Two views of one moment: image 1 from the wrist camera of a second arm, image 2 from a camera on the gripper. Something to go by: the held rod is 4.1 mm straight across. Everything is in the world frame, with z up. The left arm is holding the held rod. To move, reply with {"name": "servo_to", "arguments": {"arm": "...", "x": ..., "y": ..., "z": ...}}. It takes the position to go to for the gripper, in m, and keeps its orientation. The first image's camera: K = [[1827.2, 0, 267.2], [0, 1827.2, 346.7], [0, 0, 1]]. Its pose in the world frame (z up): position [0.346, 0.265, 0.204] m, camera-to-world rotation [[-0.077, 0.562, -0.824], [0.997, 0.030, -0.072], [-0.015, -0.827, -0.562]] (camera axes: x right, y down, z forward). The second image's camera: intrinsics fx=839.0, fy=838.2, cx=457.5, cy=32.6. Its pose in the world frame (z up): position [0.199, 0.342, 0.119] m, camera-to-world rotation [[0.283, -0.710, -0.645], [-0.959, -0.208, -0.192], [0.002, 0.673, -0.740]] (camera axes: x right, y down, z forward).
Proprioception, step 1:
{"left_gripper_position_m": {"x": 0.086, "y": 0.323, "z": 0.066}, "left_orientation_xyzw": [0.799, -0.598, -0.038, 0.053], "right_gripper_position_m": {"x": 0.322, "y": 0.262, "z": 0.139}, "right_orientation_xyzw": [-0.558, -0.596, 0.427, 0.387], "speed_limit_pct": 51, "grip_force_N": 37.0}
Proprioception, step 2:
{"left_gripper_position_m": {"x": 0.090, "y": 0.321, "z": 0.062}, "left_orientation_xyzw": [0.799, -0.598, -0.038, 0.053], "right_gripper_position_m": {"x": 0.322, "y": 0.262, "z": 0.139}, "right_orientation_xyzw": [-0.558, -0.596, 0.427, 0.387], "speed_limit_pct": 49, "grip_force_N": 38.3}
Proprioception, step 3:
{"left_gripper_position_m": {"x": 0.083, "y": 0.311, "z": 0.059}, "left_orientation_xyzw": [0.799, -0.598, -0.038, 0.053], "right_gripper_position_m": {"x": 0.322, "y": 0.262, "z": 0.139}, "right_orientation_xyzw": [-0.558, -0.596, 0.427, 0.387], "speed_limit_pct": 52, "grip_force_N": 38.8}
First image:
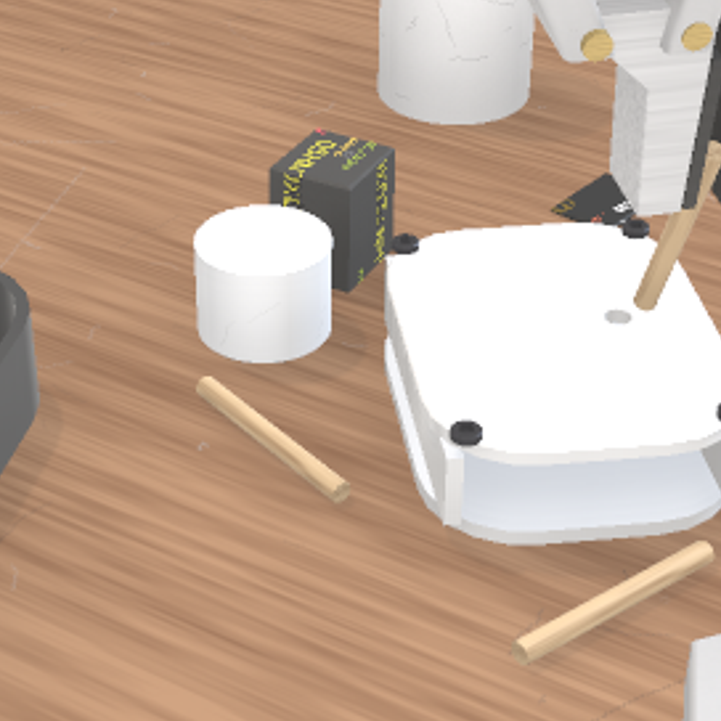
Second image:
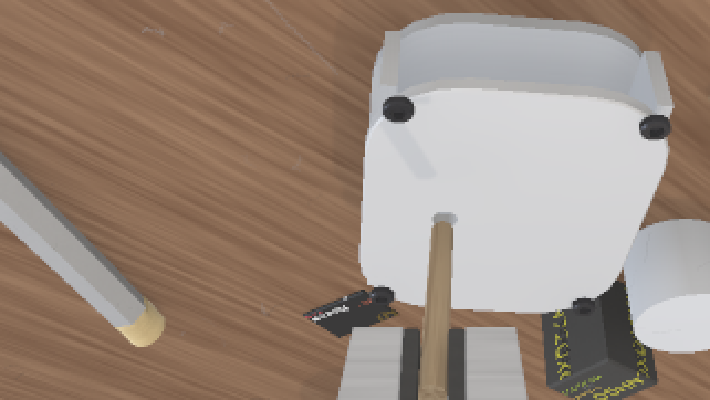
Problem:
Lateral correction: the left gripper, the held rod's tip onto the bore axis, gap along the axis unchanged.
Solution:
{"name": "servo_to", "arguments": {"arm": "left", "x": 0.074, "y": 0.308, "z": 0.059}}
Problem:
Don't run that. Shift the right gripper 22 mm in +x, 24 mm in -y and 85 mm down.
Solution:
{"name": "servo_to", "arguments": {"arm": "right", "x": 0.344, "y": 0.238, "z": 0.054}}
